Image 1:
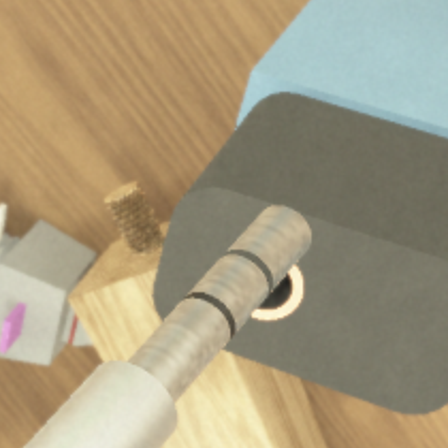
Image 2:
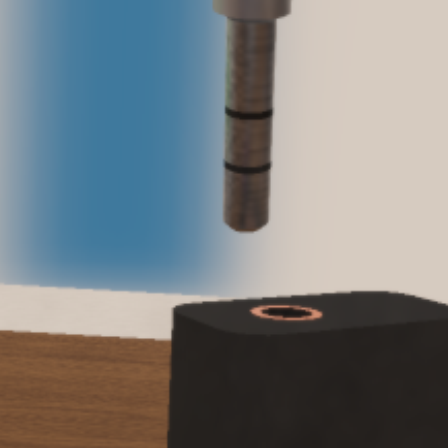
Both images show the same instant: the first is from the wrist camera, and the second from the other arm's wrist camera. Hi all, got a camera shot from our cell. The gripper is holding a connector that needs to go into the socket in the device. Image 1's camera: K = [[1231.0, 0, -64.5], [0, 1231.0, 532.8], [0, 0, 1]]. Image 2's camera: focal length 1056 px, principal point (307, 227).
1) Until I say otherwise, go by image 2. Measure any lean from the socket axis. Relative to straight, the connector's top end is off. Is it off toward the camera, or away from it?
toward

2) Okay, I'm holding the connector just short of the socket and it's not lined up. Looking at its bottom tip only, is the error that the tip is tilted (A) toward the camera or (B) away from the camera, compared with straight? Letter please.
B

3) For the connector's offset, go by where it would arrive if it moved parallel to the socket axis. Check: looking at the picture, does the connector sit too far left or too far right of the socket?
Too far left

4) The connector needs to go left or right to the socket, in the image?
Right

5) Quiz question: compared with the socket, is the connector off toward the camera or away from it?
Away from it
